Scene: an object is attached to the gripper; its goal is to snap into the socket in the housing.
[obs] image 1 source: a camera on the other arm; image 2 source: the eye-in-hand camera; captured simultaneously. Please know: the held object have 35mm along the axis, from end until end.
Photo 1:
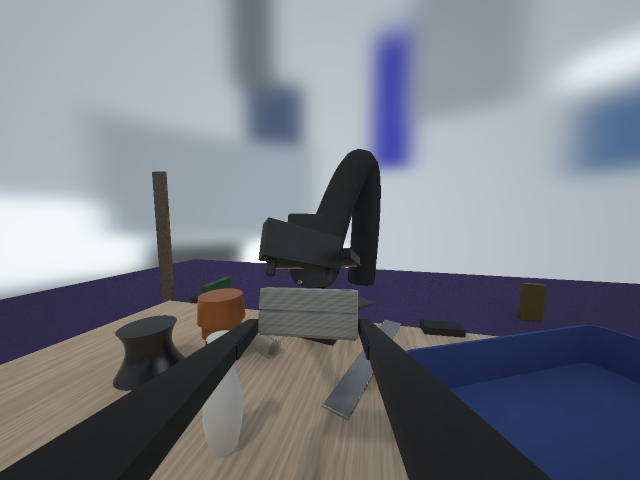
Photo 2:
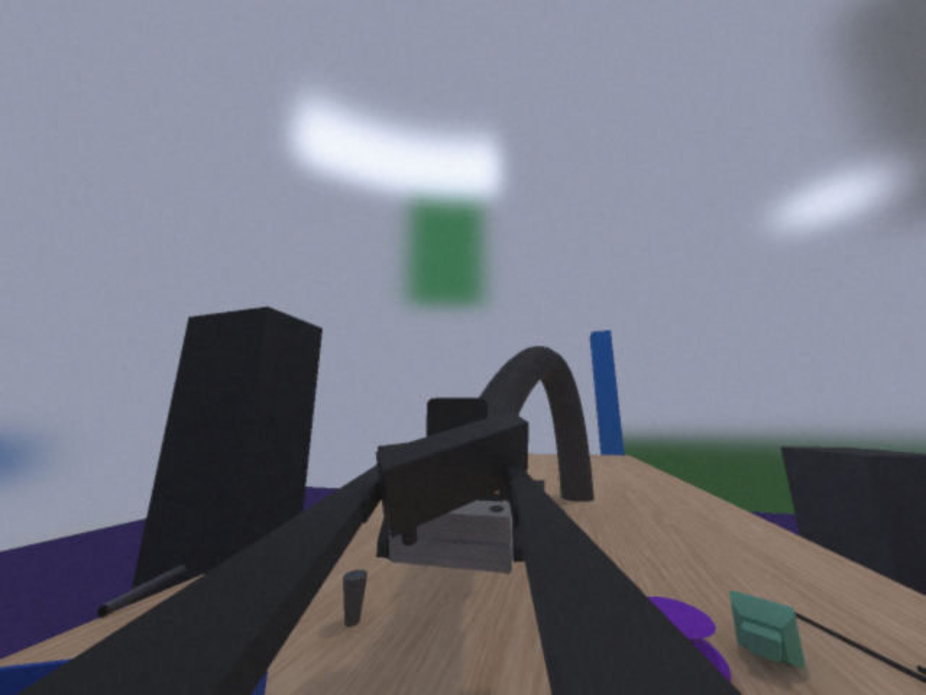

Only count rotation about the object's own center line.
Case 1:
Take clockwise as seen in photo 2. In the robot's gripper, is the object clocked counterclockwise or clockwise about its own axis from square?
Counterclockwise
